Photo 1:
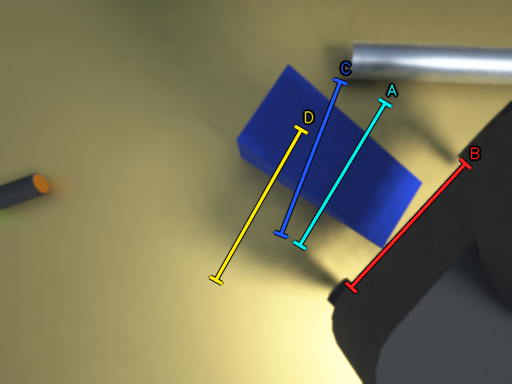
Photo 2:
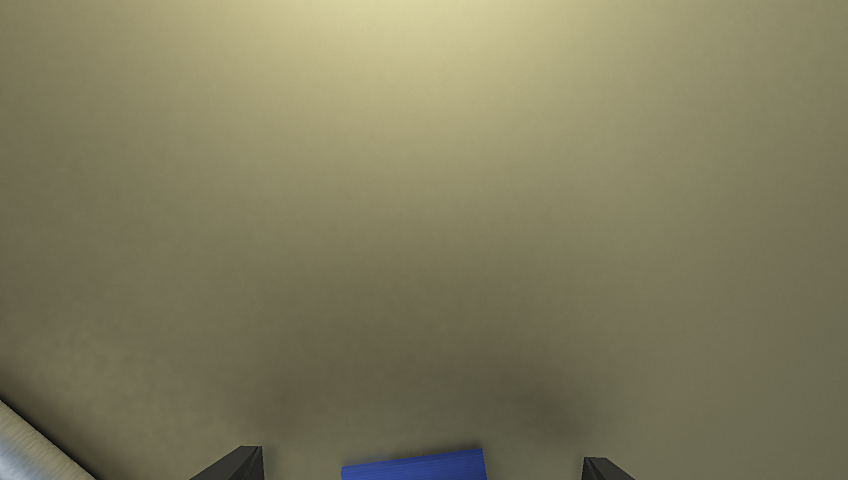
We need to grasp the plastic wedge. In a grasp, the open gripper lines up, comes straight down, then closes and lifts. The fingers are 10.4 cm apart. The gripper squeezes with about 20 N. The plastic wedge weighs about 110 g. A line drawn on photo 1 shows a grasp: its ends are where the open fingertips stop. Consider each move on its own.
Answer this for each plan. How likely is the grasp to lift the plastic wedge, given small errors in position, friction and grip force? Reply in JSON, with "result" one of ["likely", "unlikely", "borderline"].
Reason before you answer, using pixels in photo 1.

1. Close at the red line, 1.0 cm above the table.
Open fingertips: (351, 287) and (465, 163)
Way in: clear.
Between the pads: nothing. They close 0.5 cm short of it.
Answer: {"result": "unlikely"}

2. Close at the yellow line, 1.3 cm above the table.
Open fingertips: (215, 280) and (301, 129)
Way in: a finger hits the plastic wedge at (297, 109).
Answer: {"result": "unlikely"}
